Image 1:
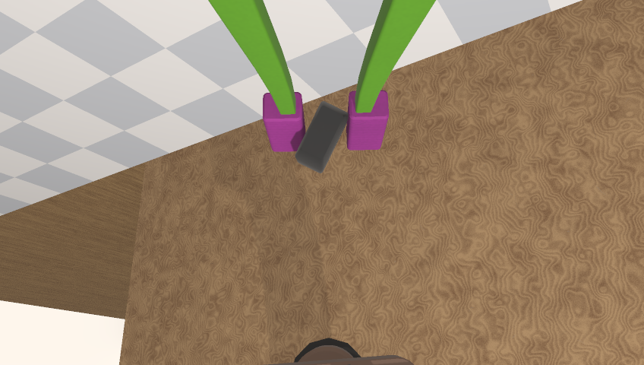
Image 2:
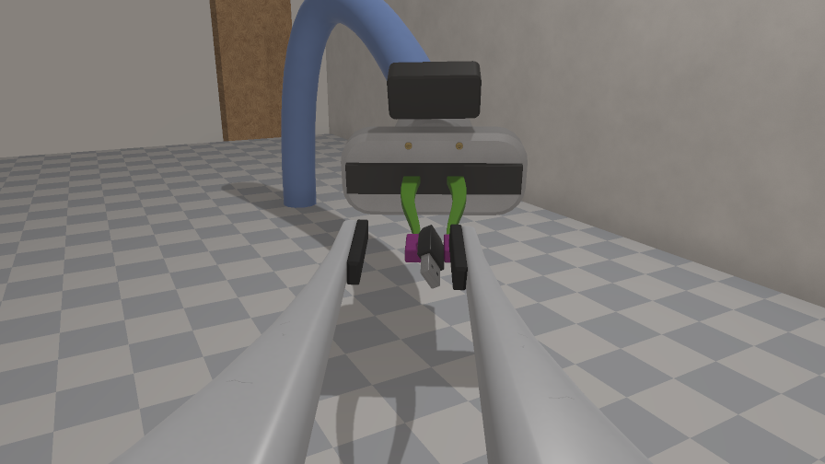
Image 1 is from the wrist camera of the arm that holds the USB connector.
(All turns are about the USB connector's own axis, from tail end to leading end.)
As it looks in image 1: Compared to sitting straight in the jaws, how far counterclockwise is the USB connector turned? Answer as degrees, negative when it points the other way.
-27
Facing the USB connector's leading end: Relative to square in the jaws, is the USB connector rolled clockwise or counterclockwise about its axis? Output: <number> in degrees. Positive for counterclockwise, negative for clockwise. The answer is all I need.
27
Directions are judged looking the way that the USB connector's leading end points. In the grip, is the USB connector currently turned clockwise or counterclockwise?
clockwise
